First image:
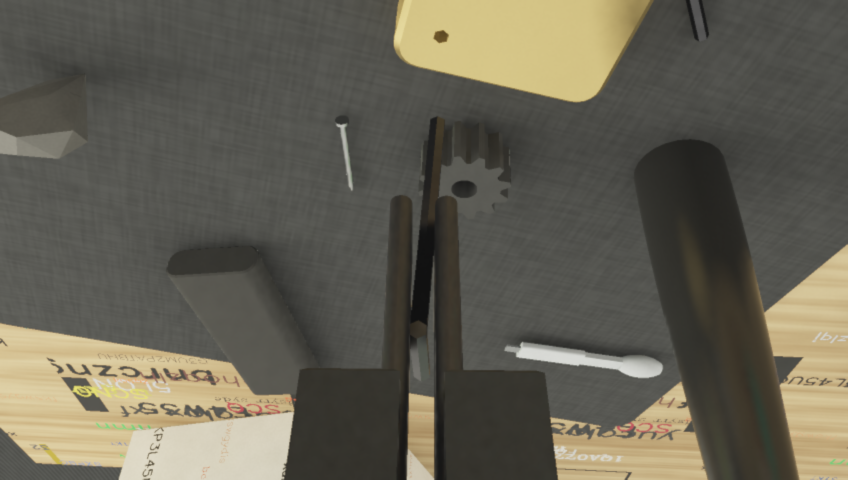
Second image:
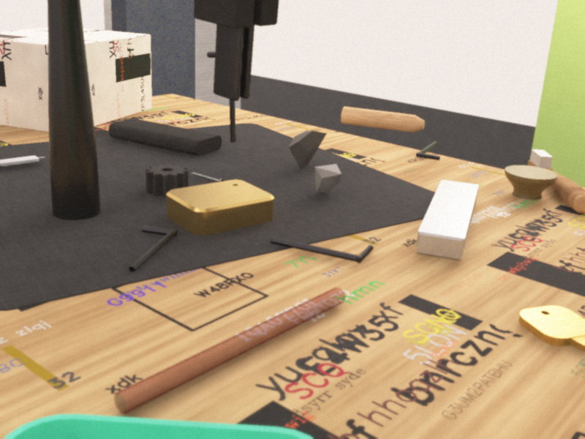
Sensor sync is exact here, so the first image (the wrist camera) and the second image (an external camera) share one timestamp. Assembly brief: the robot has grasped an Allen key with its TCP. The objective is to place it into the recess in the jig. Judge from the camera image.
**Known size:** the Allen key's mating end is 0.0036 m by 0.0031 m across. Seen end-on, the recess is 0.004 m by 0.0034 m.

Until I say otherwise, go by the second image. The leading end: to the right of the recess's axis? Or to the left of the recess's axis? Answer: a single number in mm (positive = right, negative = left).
-2
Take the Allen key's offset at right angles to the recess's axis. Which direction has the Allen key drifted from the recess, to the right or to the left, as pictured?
It has drifted to the left.
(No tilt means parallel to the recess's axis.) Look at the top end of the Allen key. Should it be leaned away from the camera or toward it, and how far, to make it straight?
Toward the camera, 6 degrees
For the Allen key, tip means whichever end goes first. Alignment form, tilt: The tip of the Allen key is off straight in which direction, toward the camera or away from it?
The tip is off straight by 6° toward the camera.
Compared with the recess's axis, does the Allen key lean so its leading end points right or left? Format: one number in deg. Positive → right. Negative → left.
3
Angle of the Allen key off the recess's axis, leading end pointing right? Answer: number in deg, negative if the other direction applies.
3
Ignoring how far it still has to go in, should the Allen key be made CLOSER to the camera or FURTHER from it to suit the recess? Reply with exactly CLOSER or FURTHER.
CLOSER
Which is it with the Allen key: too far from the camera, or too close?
Too far from the camera, 2 mm.
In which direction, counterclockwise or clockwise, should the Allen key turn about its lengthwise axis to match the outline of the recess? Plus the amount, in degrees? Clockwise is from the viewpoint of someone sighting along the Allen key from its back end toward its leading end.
clockwise, 16°
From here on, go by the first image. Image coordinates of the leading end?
(437, 121)
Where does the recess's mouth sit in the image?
(441, 36)
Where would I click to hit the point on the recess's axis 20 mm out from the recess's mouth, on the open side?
(438, 92)
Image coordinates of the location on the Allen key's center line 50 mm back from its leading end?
(418, 330)
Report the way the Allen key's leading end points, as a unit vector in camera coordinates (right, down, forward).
[0.08, -0.84, 0.54]
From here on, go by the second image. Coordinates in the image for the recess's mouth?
(235, 184)
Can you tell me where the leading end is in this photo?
(233, 142)
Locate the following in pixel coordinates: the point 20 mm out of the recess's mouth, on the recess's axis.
(236, 153)
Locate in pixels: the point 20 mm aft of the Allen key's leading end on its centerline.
(232, 108)
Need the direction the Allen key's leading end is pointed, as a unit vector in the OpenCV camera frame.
[0.00, 0.97, 0.26]
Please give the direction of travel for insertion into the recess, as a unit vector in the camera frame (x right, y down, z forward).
[-0.05, 0.94, 0.34]
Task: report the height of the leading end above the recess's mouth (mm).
26 mm
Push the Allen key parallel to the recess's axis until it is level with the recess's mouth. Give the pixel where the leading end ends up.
(232, 183)
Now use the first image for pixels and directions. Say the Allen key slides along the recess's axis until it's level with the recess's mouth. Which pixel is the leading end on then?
(440, 46)
